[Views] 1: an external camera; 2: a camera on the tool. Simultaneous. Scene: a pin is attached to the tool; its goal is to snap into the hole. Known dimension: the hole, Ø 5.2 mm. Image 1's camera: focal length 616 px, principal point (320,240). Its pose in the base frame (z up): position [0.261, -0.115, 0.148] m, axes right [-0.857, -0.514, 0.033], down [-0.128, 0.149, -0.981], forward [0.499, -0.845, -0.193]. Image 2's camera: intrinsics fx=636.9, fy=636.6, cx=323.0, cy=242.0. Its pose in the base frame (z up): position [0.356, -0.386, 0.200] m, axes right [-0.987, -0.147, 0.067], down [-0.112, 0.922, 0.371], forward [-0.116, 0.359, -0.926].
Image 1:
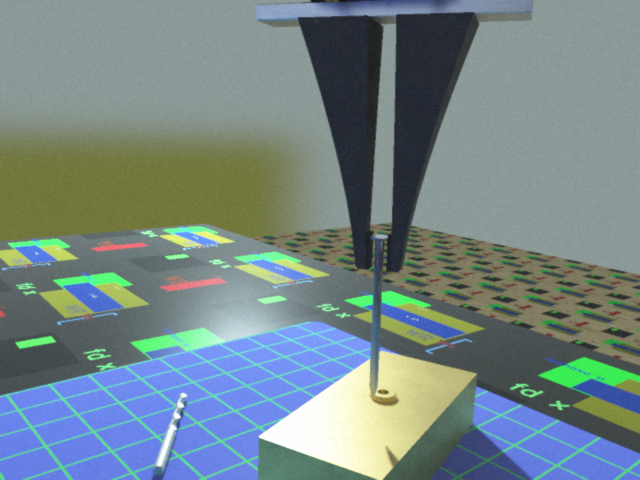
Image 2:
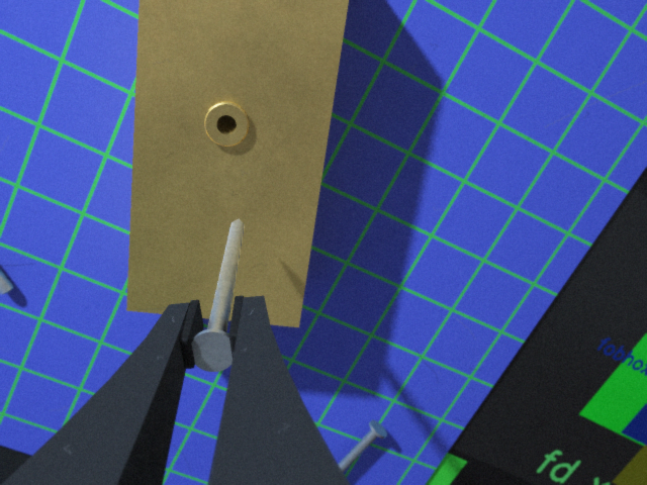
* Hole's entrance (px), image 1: (383,391)
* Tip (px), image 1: (373,398)
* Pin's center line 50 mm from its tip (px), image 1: (378,278)
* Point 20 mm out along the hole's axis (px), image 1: (385,349)
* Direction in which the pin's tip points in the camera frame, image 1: [-0.02, 0.98, 0.19]
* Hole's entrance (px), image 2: (226,125)
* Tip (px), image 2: (238,219)
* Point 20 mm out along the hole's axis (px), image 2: (220,142)
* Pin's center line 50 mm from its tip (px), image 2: (221,306)
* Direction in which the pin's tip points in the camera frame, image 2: [-0.06, -0.37, 0.93]
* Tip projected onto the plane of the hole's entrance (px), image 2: (240,210)
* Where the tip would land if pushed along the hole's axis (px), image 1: (372,416)
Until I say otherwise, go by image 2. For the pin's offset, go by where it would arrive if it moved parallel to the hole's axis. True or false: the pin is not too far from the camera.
False
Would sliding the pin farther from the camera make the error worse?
Yes
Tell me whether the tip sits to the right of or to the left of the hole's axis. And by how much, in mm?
Right, 9.0 mm
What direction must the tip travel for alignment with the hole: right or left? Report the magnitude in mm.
Left, 9.0 mm
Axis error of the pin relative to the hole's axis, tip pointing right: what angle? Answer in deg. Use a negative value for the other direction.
0.6
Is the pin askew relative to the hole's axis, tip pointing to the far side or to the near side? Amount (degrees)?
Near side, 0.2°
